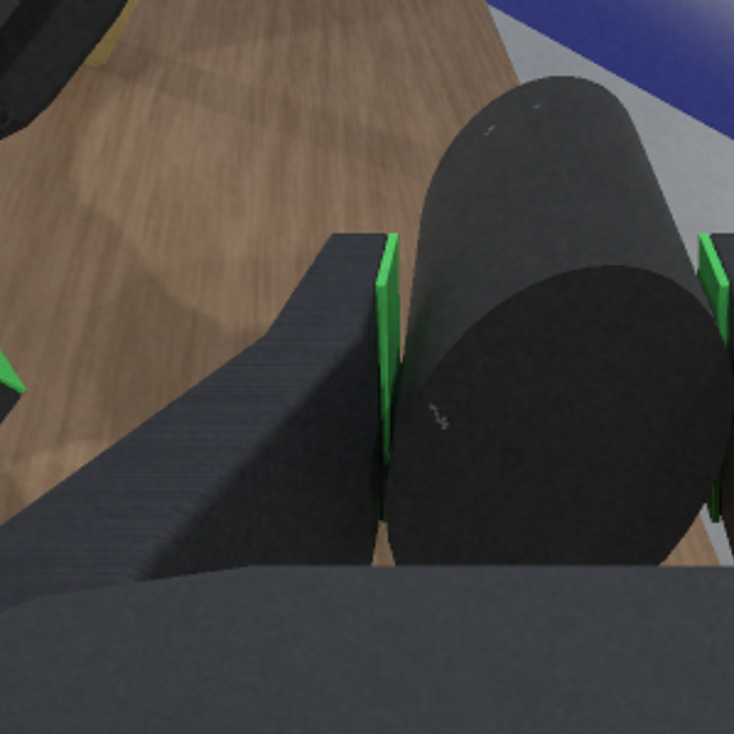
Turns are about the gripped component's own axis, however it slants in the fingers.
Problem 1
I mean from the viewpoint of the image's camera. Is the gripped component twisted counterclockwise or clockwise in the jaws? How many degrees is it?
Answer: Clockwise, 30.9°
